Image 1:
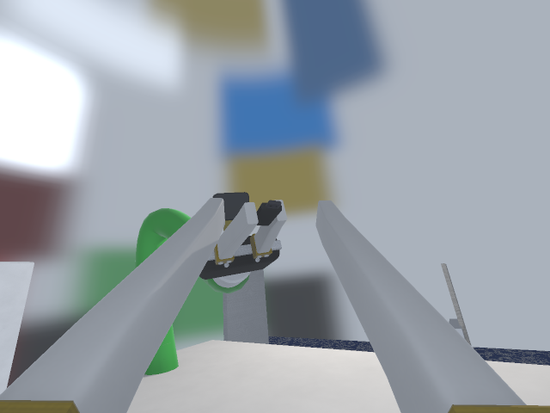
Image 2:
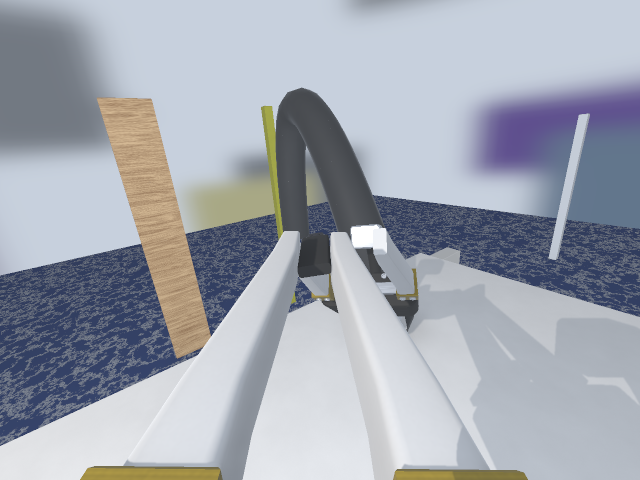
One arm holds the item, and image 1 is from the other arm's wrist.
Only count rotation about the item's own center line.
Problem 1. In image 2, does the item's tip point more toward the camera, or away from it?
away
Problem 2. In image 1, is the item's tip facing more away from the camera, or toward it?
toward
